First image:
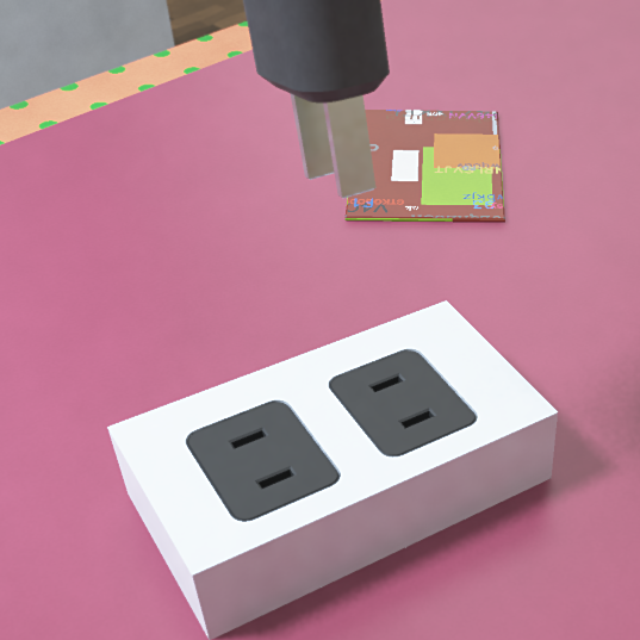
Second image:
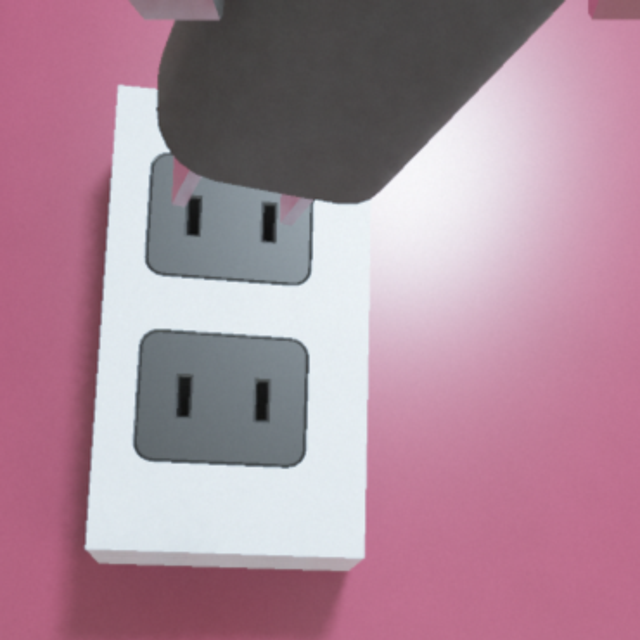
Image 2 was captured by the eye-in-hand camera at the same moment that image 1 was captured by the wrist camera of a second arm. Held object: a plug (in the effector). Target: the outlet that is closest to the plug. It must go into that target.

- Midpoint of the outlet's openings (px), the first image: [402, 400]
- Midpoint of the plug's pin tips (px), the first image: [340, 184]
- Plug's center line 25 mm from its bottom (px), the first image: [315, 30]
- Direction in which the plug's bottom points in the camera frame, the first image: [0.08, 0.84, 0.53]
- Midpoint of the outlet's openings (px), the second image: [222, 398]
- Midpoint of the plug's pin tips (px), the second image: [233, 191]
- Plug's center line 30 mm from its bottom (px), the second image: [317, 60]
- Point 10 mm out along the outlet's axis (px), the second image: [223, 381]
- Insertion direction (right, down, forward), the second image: [-0.18, 0.19, 0.97]
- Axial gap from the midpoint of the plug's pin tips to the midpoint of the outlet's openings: 54.5 mm
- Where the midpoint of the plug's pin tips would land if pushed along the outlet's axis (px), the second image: [226, 339]
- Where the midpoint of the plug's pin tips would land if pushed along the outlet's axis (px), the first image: [358, 417]
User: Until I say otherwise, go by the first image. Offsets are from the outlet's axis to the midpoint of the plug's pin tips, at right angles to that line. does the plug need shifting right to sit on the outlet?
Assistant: yes
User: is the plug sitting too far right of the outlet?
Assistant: no
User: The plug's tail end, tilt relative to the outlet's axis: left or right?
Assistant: Left
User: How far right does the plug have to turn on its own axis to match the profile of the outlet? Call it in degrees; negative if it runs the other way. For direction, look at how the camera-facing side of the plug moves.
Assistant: -0.6
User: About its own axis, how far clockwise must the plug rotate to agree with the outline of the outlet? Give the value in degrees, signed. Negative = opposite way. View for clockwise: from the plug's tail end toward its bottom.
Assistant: 0.6
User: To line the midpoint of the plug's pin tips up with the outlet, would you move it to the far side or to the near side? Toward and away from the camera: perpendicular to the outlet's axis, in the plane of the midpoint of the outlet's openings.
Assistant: Far side
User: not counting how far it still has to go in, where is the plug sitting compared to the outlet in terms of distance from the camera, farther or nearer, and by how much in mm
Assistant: nearer, 4.4 mm
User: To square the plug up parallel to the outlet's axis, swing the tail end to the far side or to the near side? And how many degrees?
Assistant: Near side, 12.7°
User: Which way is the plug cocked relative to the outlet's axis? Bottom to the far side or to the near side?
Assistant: Near side
